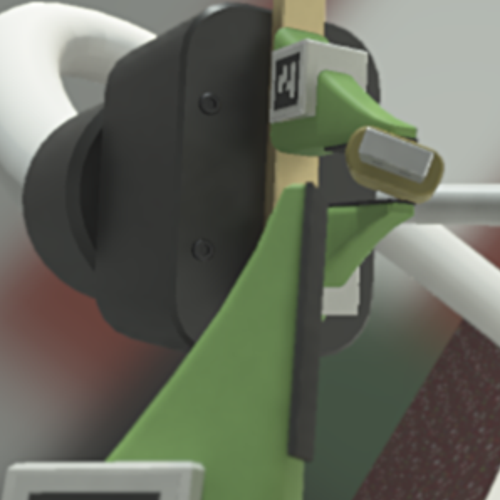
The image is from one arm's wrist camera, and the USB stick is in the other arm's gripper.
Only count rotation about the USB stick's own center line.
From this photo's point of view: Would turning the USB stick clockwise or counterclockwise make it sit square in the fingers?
Counterclockwise

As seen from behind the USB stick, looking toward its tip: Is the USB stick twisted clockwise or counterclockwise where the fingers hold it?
Counterclockwise
